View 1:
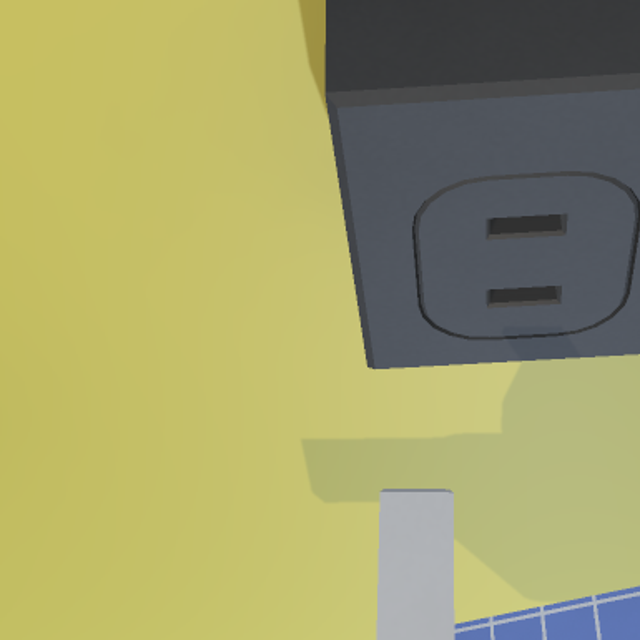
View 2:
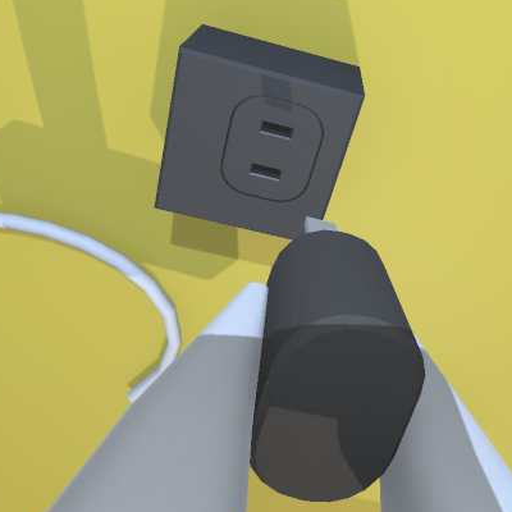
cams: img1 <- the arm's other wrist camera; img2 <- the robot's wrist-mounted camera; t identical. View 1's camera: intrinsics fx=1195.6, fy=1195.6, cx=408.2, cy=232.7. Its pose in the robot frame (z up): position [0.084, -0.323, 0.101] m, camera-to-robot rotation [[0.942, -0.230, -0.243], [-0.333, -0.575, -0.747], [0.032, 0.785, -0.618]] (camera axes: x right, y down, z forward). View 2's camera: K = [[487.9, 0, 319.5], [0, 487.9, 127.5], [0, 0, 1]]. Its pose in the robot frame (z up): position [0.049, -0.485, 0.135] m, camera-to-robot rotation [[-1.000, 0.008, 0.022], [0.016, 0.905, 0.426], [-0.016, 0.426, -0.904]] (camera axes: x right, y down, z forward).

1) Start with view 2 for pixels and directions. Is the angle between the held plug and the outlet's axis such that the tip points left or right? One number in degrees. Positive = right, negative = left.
-5
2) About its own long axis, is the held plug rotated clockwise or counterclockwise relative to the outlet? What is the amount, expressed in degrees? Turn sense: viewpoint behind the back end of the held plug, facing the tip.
clockwise, 3°
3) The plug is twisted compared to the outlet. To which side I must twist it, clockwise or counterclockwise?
Counterclockwise
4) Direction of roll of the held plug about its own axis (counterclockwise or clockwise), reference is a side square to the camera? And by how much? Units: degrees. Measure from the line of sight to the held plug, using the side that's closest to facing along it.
clockwise, 25°
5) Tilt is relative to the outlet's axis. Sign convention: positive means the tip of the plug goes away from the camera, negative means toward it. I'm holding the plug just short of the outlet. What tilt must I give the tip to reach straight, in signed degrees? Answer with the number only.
-12
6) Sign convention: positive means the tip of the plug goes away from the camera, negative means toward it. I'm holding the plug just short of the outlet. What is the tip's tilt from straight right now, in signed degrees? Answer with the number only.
12
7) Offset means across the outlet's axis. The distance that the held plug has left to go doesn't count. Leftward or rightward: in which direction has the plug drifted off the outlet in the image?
Rightward
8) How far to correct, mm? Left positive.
12 mm
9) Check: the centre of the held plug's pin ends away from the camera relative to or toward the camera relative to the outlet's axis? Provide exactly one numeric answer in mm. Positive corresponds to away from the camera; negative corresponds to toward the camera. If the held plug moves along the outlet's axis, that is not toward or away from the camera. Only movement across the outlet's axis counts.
6
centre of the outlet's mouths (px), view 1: x=525, y=263
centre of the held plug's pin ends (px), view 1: x=416, y=506
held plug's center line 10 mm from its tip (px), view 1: x=415, y=621
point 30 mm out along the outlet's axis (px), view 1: x=555, y=521
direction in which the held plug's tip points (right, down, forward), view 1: [0.01, -0.90, 0.44]
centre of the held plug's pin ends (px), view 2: x=310, y=249
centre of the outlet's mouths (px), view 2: x=271, y=151
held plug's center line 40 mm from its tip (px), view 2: x=333, y=398
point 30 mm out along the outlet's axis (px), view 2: x=255, y=221
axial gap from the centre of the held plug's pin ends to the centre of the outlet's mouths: 30 mm
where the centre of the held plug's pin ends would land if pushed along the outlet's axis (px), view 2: x=314, y=176
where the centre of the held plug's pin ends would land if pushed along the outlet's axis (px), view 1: x=406, y=247
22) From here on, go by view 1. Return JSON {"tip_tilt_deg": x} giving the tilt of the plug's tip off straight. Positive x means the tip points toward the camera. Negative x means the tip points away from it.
{"tip_tilt_deg": 12}
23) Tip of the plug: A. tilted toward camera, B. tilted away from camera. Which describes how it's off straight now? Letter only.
A
